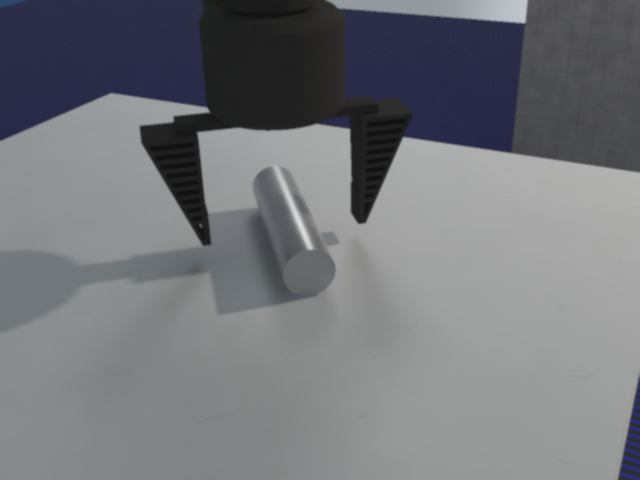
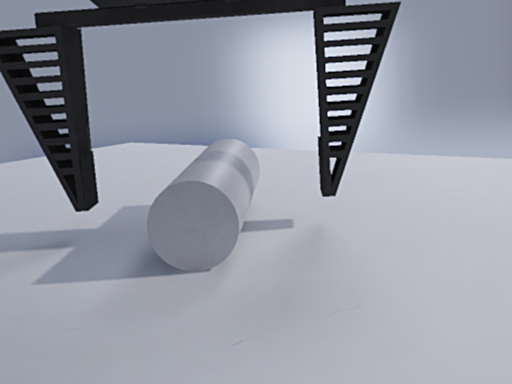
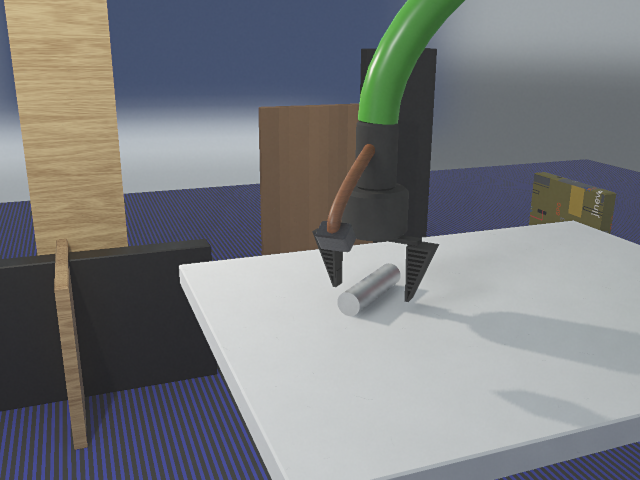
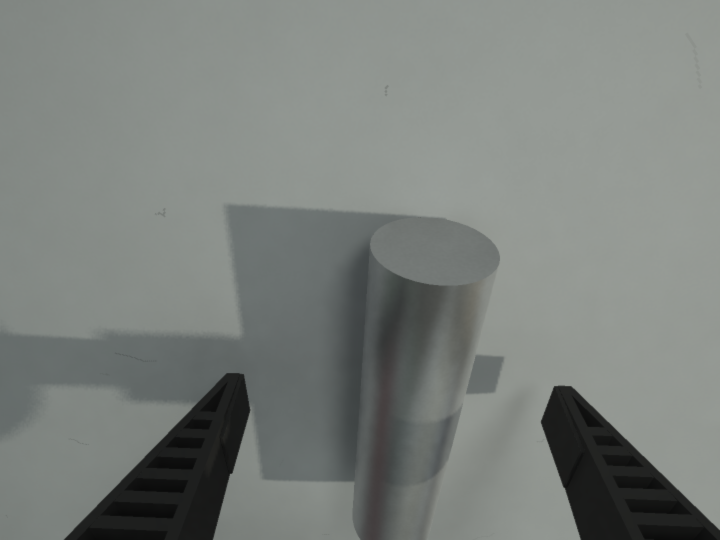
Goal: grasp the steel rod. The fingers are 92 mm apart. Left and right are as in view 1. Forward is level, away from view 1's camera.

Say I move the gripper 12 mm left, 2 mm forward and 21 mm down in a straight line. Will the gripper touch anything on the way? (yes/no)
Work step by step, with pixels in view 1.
Path of the gripper's tip: (283, 228) to (266, 256)
Height above the table: 12 mm to -9 mm
After 13 mm, a finger hits the table at (340, 228).
Answer: yes
